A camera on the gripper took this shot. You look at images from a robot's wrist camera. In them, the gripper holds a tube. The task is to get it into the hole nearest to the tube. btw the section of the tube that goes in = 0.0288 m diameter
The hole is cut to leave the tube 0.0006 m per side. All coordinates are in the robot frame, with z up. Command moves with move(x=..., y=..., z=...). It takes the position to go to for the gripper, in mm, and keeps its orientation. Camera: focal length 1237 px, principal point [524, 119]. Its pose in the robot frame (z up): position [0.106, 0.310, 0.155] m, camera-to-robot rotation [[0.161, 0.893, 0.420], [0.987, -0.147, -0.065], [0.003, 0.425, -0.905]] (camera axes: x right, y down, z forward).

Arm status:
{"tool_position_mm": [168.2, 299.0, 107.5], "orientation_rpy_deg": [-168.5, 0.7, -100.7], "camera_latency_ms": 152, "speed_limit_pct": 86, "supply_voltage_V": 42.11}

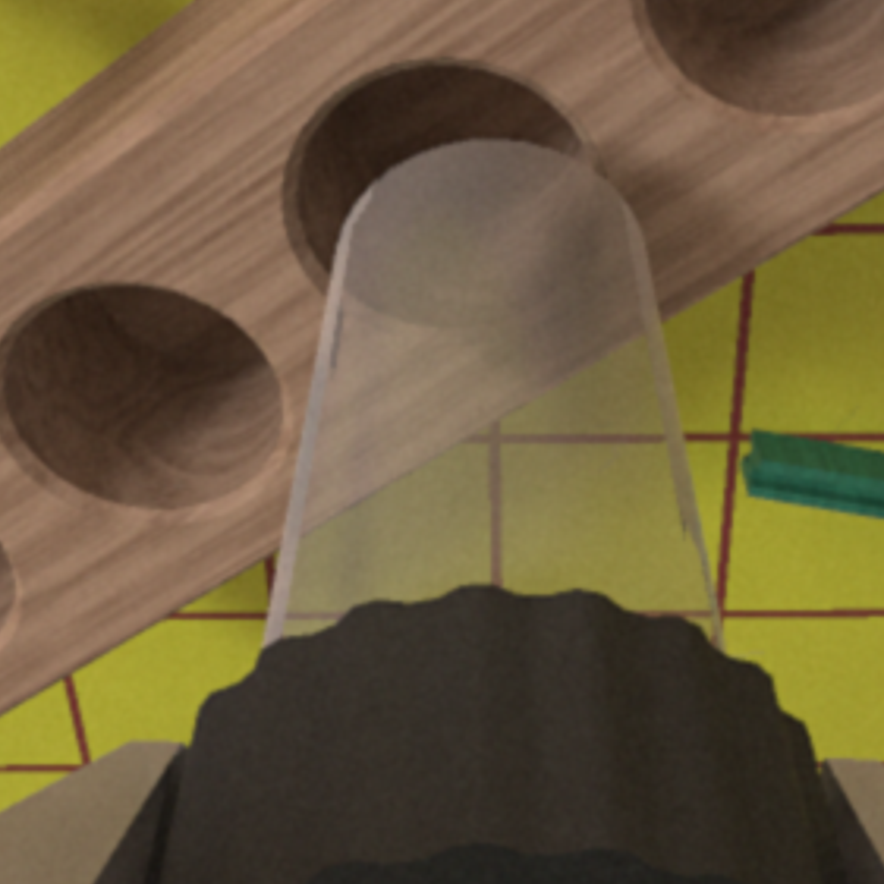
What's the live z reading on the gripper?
107.5 mm
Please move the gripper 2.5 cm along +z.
move(x=168.2, y=299.0, z=132.5)
